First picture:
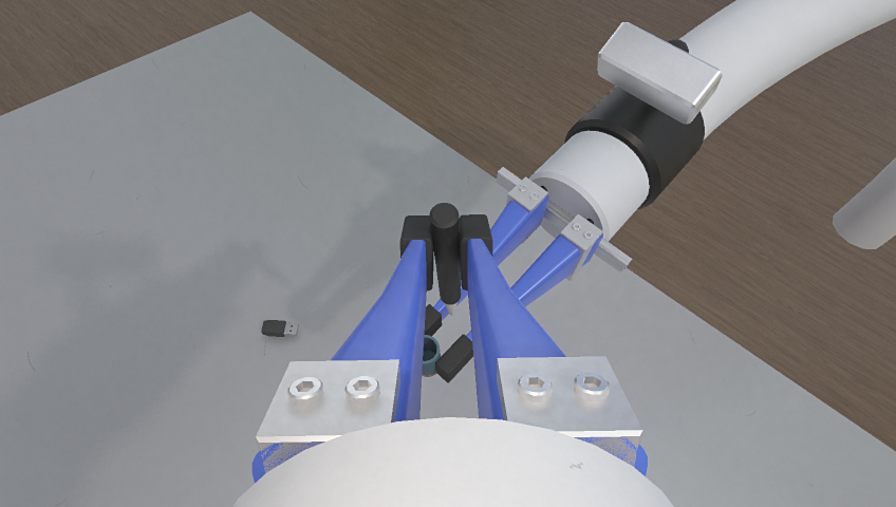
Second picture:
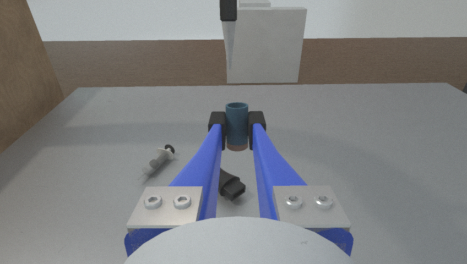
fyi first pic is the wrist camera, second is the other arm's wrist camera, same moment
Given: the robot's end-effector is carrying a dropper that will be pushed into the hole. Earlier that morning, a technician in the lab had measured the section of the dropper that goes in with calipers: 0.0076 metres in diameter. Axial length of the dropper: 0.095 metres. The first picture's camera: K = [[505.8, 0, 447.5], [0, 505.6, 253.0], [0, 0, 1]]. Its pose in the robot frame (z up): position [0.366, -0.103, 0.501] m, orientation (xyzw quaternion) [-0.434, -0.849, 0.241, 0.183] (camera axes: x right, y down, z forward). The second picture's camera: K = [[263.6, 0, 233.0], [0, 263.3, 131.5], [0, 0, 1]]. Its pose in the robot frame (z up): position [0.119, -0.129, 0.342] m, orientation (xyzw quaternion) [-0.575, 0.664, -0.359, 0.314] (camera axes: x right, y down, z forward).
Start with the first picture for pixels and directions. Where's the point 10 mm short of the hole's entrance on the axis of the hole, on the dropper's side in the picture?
[423, 343]
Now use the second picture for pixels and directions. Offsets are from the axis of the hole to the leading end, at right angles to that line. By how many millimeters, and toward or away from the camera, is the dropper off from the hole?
16.5 mm toward the camera.
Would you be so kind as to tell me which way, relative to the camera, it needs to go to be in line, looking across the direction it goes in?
Away from the camera
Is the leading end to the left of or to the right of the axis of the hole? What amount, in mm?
left, 3.9 mm
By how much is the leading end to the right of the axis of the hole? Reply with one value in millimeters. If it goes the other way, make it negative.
-3.9
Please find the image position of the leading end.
[229, 69]
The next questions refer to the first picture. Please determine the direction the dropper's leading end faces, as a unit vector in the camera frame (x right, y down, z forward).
[0.03, 0.43, 0.90]
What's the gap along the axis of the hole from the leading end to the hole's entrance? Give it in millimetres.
25.7 mm
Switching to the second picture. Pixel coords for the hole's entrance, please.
[236, 105]
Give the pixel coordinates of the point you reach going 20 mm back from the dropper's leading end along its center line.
[228, 30]
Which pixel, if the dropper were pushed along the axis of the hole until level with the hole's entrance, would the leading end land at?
[230, 113]
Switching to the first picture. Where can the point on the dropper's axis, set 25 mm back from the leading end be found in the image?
[450, 295]
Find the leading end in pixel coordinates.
[451, 314]
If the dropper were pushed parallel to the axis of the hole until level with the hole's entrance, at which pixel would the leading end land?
[452, 330]
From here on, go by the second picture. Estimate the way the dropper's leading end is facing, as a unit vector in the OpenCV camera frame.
[0.02, 0.93, 0.36]
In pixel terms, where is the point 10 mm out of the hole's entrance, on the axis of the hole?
[236, 90]
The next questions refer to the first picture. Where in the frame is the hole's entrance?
[425, 349]
